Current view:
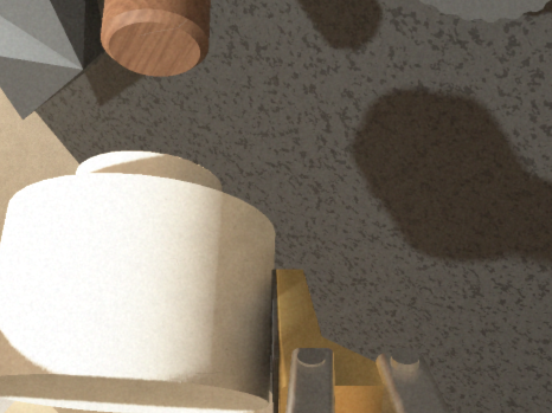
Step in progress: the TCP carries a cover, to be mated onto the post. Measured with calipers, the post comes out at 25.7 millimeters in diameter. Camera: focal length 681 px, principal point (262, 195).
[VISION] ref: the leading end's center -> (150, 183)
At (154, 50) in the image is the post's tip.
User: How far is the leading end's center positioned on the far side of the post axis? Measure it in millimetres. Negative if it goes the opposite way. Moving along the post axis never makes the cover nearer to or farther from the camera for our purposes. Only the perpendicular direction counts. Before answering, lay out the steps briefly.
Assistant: Leading end at (150, 183), post at (154, 50)
Gap along the axis ≈ 32.0 mm
Pushed straight on, it lands at (158, 66)
Its miss has a component of 15.3 px away from the camera
Scale that way ≈ 2.38 px/mm
Offset = 15.3 / 2.38 = 6.4 mm
Answer: 6.4
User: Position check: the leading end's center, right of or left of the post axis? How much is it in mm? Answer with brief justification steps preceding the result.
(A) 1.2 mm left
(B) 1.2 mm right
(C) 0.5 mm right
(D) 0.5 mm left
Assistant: Leading end at (150, 183), post at (154, 50)
Gap along the axis ≈ 32.0 mm
Pushed straight on, it lands at (158, 66)
Its miss has a component of 5.2 px right
Scale that way ≈ 4.17 px/mm
Offset = 5.2 / 4.17 = 1.2 mm
Answer: B
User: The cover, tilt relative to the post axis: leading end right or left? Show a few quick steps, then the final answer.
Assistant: Leading end at (150, 183)
30 mm back along its center line: (135, 312)
If it were straight, that would be at (140, 312)
The difference has a component of 5.6 px left
At about 4.81 px/mm, that's 5.6 / 4.81 = 1.2 mm
Its rear end leans asin(1.2 / 30) = 2° that way, so its leading end points right
Answer: right
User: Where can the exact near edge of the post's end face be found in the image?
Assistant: (156, 22)
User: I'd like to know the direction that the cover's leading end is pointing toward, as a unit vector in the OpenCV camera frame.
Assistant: [0.04, -0.91, 0.40]
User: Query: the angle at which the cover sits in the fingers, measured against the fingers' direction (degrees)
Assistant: 44
